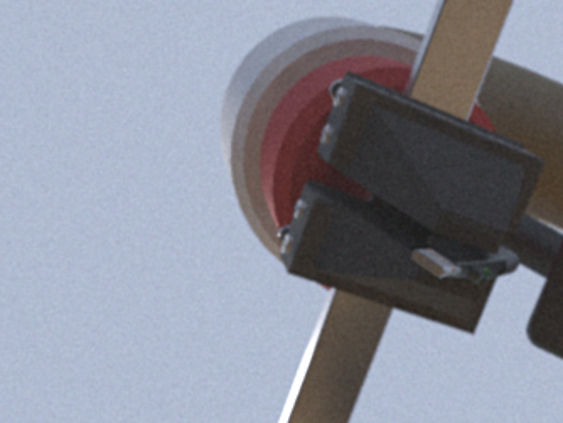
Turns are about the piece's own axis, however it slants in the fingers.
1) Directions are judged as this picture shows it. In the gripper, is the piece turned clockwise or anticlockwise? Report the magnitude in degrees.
Clockwise, 10 degrees
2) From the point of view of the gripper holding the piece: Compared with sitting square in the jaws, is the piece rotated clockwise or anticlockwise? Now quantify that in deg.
Anticlockwise, 10 degrees
